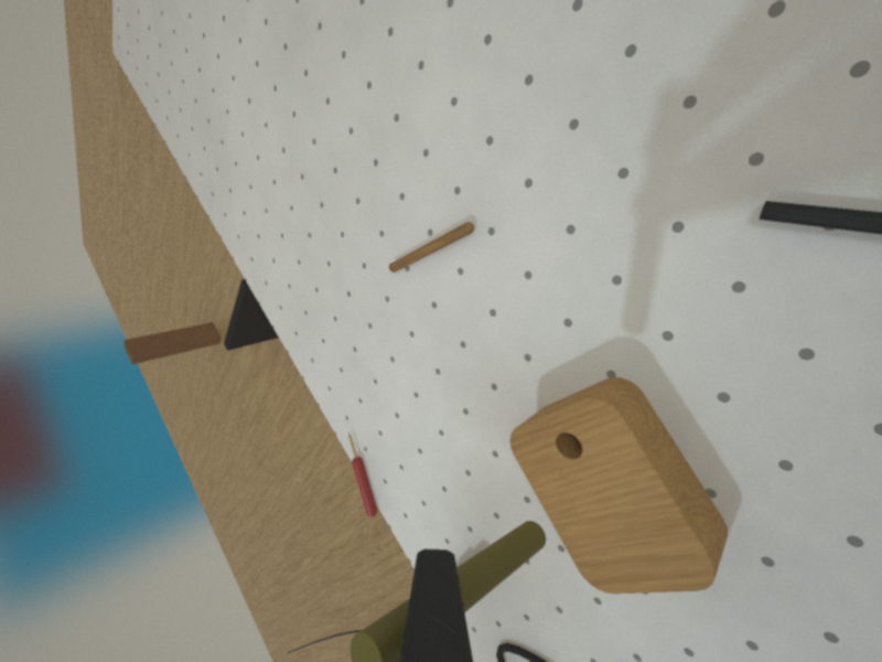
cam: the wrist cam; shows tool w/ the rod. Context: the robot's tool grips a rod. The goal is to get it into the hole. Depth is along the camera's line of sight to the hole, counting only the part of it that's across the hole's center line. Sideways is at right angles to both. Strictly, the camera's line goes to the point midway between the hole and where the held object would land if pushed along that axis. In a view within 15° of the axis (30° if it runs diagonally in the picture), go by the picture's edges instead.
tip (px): (532, 535)
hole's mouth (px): (568, 446)
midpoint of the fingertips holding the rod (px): (433, 584)
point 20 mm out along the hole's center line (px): (542, 471)
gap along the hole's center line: 42 mm
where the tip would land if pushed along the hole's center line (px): (592, 467)
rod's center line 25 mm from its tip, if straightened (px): (480, 594)

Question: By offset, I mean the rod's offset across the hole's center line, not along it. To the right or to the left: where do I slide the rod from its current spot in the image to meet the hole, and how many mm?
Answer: To the left, 11 mm

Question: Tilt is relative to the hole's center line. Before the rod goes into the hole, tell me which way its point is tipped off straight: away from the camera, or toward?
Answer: Away

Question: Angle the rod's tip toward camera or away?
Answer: toward
